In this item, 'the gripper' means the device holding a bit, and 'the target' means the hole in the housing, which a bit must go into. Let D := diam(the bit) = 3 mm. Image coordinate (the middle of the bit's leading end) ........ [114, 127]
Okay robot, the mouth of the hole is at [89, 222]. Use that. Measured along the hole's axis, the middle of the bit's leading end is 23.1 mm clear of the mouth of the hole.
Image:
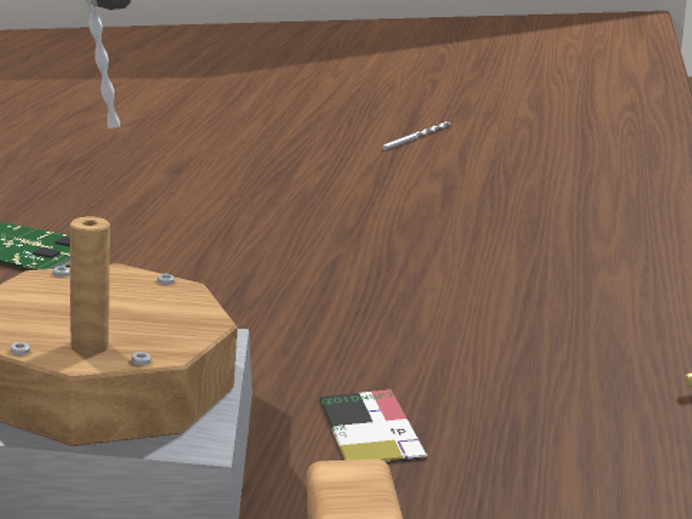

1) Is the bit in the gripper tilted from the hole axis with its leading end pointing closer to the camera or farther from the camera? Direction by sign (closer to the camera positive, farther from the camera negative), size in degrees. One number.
18

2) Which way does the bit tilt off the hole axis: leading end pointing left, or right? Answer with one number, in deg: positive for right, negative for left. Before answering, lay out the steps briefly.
Leading end at [114, 127]
20 mm back along its center line: [98, 40]
If it were straight, that would be at [115, 39]
The difference has a component of 17.1 px left
At about 4.43 px/mm, that's 17.1 / 4.43 = 3.9 mm
Its rear end leans asin(3.9 / 20) = 11° that way, so its leading end points right
Final answer: 11
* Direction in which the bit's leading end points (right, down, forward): [0.18, 0.97, 0.14]
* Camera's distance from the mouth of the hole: 27.5 cm
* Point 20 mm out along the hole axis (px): [90, 141]
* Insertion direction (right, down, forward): [-0.02, 0.90, 0.43]
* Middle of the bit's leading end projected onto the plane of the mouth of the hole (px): [113, 222]
